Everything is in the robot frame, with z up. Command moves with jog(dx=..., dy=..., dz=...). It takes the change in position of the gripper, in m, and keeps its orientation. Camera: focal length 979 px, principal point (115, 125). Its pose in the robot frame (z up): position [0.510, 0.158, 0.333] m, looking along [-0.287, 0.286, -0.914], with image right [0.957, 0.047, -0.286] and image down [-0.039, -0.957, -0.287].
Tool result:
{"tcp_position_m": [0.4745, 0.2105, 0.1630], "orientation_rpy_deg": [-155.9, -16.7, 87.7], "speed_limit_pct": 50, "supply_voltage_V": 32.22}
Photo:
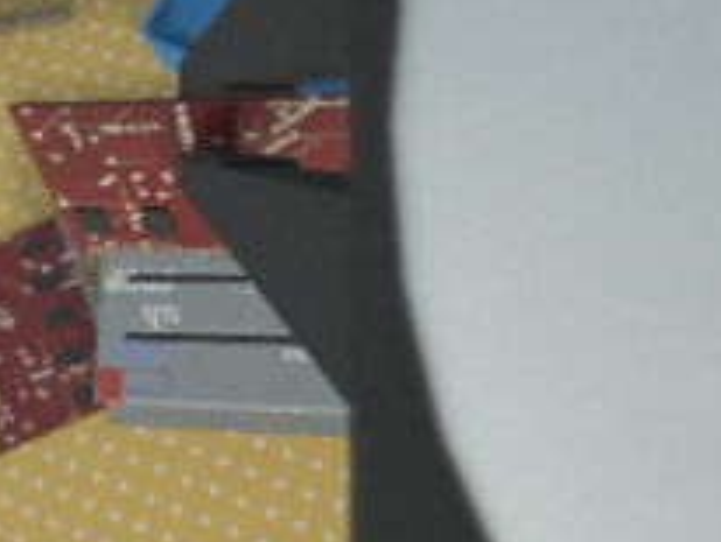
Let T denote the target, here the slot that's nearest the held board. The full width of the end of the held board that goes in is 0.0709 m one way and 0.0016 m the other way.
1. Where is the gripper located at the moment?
[0.4745, 0.2105, 0.1630]

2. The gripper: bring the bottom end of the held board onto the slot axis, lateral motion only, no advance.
jog(dx=-0.0001, dy=0.0002, dz=0.0000)

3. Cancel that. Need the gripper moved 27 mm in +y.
jog(dx=0.0000, dy=0.0270, dz=0.0000)
